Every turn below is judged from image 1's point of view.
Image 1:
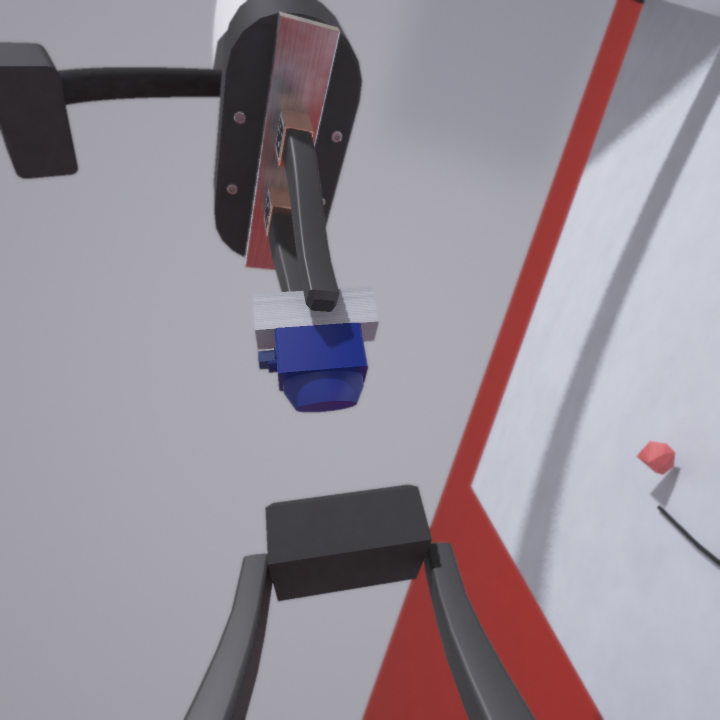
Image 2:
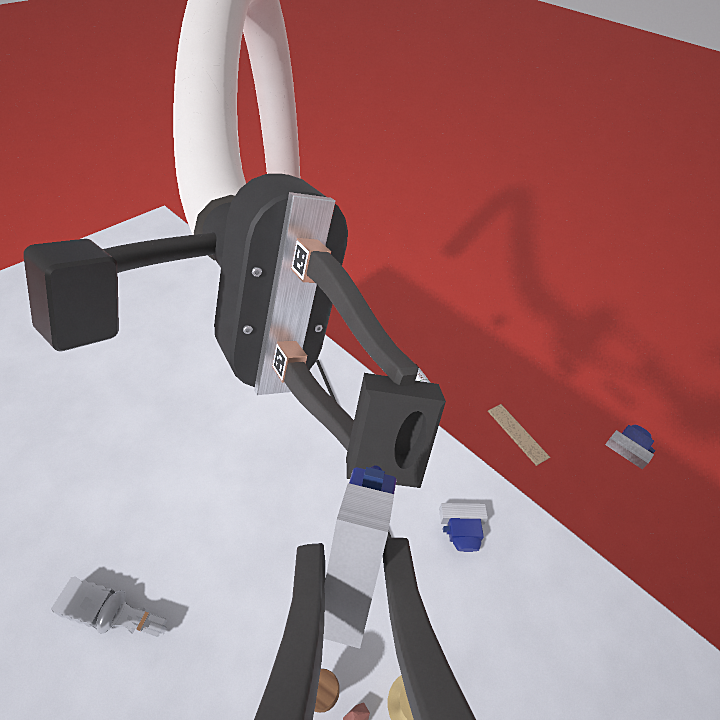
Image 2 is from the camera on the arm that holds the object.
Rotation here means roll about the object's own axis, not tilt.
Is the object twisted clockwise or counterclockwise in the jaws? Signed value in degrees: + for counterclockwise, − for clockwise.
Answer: 13
